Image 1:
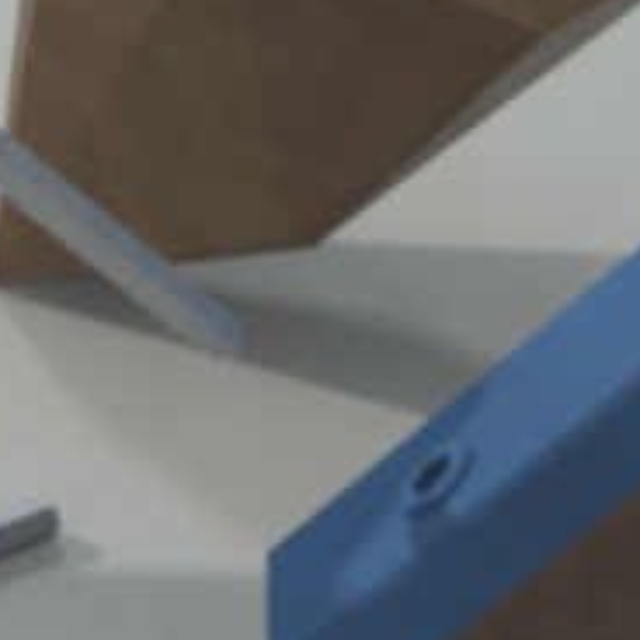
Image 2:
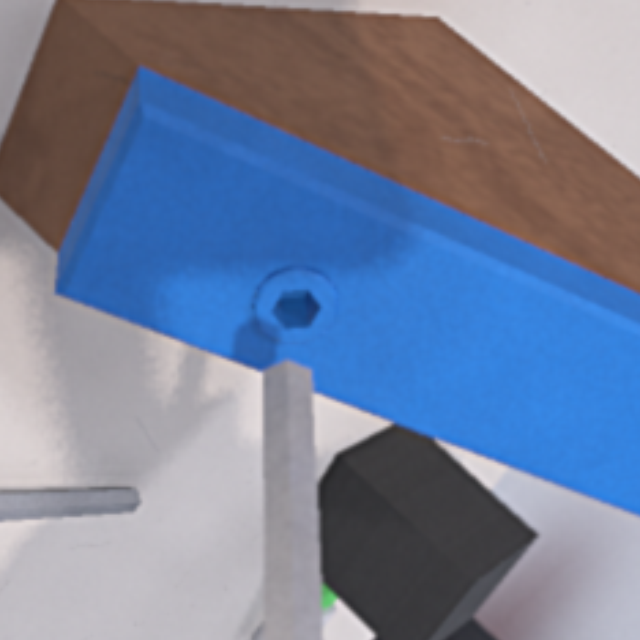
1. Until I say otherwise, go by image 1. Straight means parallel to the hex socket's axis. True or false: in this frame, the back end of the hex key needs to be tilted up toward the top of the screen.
True
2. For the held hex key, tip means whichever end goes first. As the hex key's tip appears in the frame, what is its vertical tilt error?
Tip tilted up
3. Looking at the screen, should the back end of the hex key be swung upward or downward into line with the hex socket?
upward
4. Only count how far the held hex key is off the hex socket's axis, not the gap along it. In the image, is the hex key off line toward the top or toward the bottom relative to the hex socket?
Toward the bottom
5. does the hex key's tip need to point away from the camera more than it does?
no
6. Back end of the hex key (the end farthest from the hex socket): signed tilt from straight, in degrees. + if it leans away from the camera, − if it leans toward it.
-9°
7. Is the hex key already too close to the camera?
No
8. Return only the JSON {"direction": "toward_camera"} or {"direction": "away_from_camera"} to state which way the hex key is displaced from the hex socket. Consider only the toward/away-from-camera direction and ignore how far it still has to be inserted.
{"direction": "away_from_camera"}
